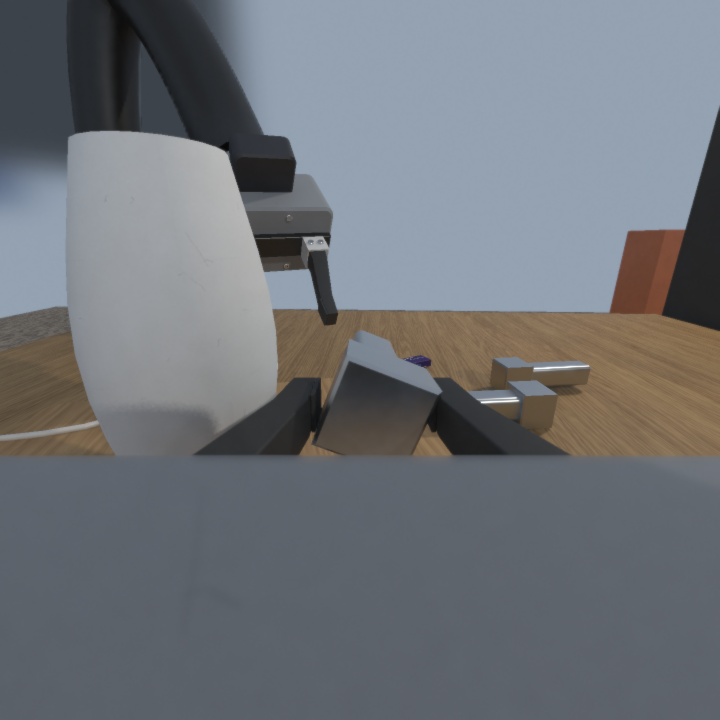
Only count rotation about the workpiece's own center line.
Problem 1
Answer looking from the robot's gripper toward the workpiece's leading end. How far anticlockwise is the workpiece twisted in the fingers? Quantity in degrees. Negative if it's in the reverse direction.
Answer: -22
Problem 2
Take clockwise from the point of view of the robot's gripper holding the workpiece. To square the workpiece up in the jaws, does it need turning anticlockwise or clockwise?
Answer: Anticlockwise
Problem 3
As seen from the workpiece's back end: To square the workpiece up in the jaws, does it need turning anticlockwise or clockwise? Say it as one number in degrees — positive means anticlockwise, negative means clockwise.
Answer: 22
